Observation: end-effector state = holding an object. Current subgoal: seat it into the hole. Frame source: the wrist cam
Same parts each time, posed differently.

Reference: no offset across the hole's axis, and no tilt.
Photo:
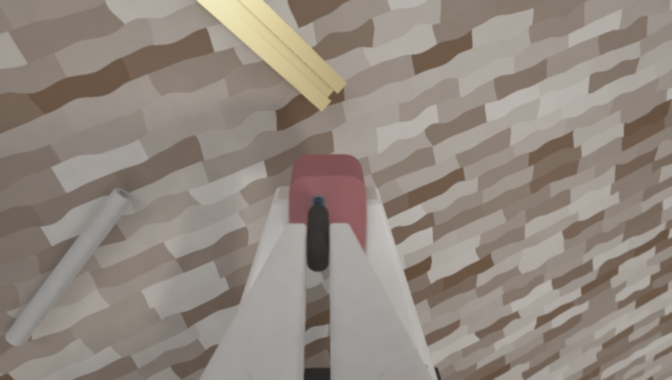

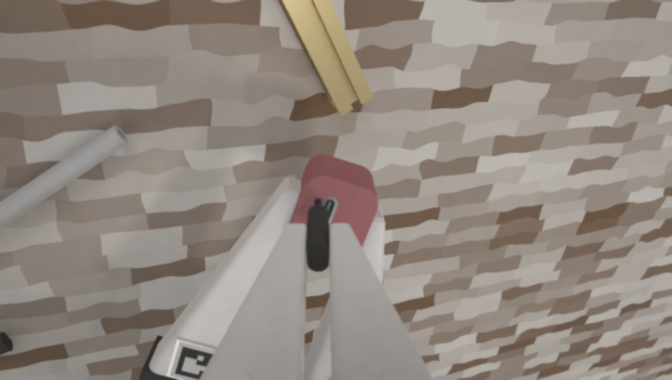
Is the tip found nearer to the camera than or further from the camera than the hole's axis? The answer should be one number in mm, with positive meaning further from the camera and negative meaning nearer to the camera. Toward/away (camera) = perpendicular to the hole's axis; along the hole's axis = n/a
-1
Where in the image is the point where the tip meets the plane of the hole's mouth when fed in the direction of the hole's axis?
(318, 209)

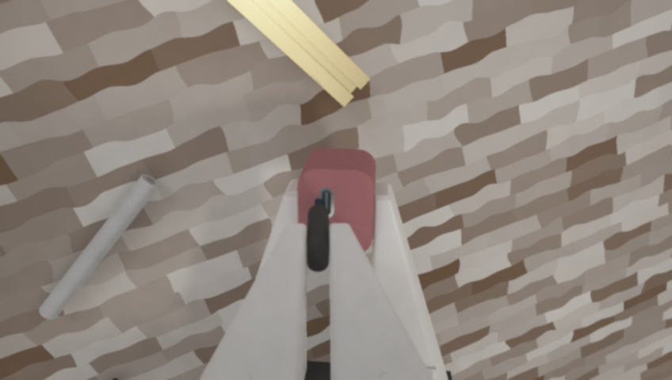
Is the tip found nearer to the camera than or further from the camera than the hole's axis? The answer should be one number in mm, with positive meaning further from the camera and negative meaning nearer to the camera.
2
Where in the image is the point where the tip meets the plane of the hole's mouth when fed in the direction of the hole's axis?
(319, 207)

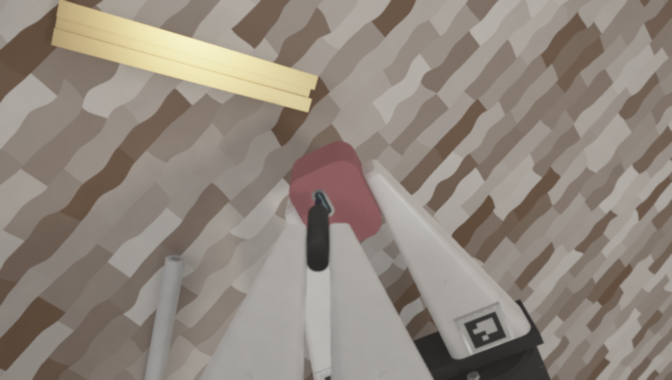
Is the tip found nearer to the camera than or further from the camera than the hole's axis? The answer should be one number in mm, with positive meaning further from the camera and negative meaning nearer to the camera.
-1
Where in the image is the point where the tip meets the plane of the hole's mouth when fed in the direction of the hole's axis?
(318, 201)

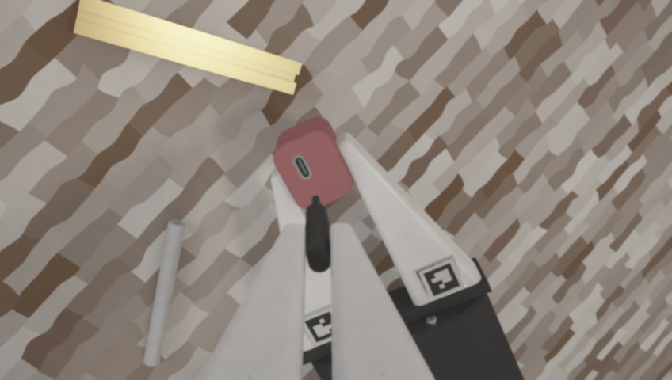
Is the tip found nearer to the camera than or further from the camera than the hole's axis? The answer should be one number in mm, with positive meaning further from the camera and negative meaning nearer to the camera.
-4
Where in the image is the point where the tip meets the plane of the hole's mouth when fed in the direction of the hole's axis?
(318, 159)

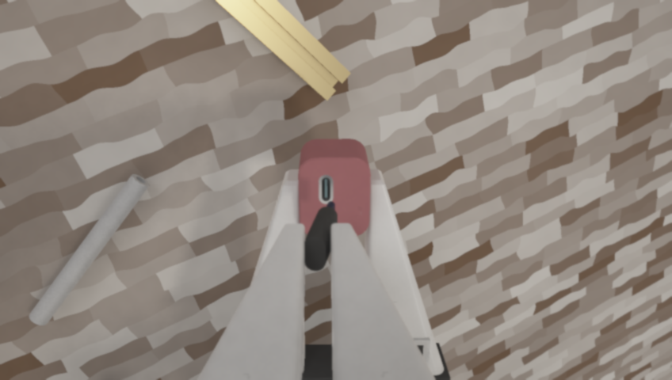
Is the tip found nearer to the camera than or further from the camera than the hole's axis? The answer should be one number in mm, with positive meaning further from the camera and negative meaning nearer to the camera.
2
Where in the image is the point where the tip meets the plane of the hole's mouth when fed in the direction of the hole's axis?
(330, 195)

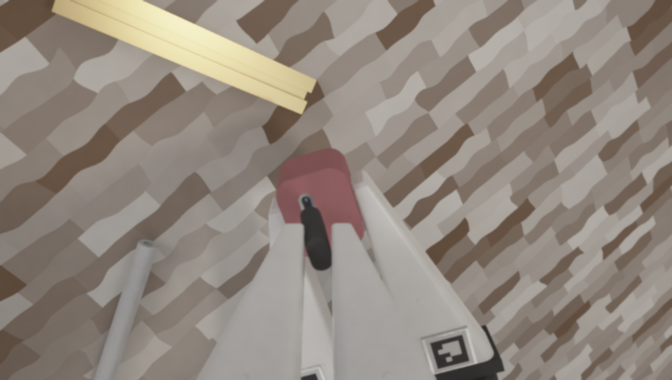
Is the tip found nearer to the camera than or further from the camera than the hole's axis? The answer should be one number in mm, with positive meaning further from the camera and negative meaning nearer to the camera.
-1
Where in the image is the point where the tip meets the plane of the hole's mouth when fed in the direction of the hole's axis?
(311, 204)

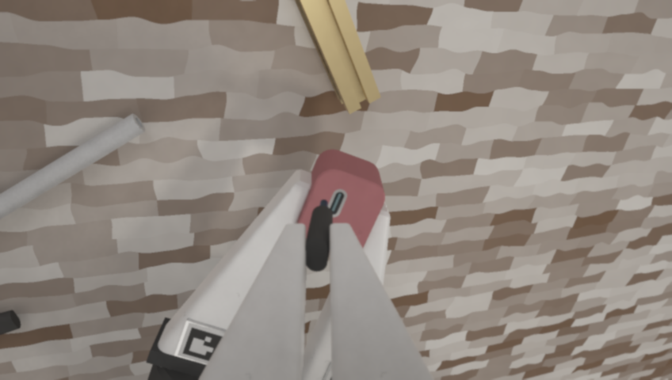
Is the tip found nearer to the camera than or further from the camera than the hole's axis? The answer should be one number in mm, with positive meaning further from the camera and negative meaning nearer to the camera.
-2
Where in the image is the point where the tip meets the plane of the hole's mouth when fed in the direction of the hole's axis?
(324, 198)
